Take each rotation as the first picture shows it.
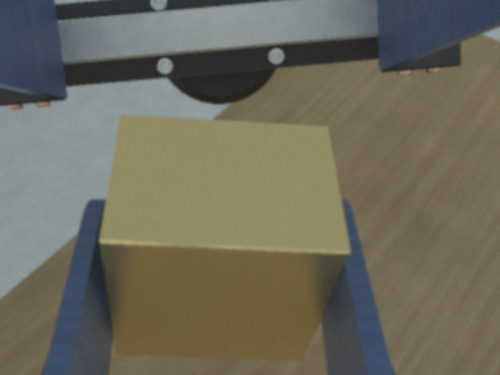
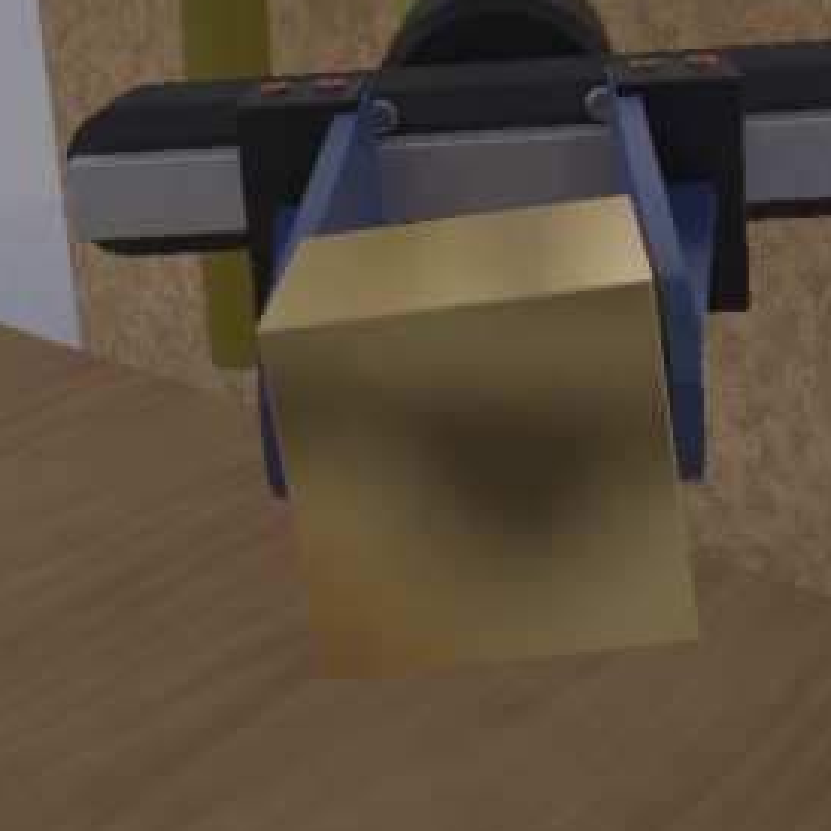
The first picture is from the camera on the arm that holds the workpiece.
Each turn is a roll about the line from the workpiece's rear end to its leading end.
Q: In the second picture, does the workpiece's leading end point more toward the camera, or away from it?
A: Toward
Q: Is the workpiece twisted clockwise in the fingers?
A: Yes
